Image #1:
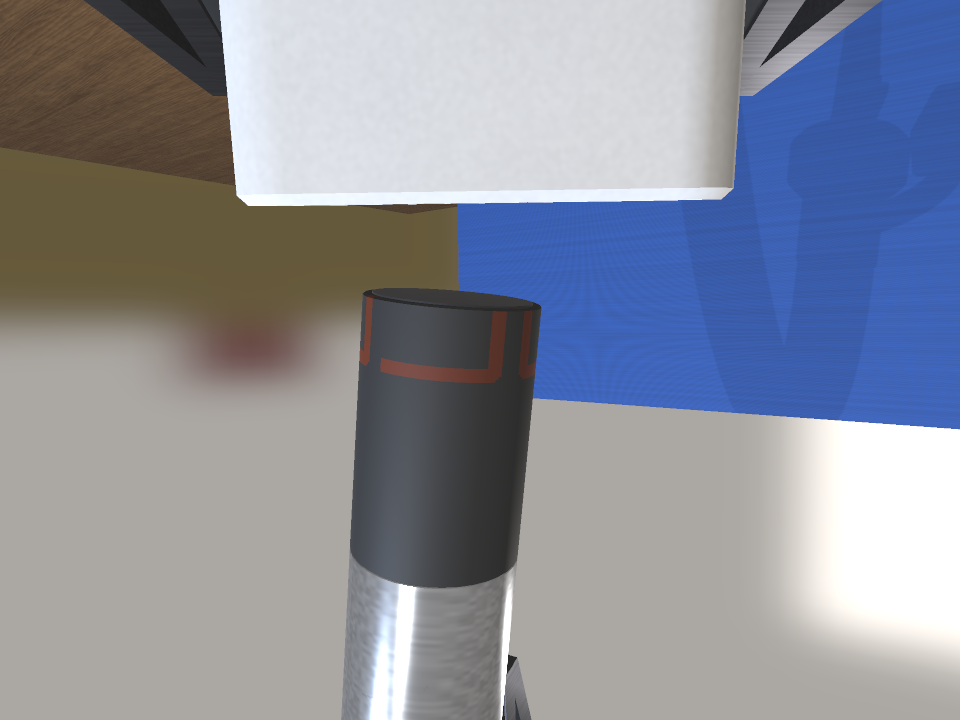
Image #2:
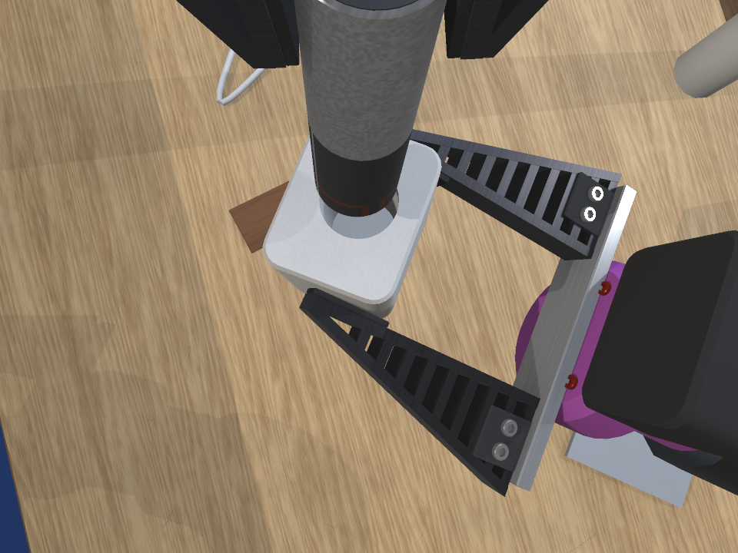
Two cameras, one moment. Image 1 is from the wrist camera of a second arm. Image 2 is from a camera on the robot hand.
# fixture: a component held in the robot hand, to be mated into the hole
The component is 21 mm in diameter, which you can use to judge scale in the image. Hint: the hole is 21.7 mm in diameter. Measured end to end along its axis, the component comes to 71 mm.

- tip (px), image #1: [453, 296]
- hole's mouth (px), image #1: [468, 203]
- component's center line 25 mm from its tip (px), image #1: [438, 497]
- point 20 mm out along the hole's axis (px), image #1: [472, 374]
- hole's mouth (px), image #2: [358, 200]
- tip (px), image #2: [356, 178]
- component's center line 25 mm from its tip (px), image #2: [360, 128]
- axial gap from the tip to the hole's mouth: 10.7 mm
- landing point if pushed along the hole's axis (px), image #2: [358, 191]
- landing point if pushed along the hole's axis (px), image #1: [450, 203]
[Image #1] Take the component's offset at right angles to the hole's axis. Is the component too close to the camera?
No.
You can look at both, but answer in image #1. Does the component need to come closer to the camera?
Yes.
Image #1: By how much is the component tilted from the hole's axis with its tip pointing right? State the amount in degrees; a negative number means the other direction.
6
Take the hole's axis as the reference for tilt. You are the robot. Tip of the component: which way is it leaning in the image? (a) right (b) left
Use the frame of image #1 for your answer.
a
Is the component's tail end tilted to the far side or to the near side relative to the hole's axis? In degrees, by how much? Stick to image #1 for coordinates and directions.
3 degrees to the near side
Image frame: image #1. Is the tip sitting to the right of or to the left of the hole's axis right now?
left
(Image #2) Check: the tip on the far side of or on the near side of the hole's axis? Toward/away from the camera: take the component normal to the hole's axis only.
far side
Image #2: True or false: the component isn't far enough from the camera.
False
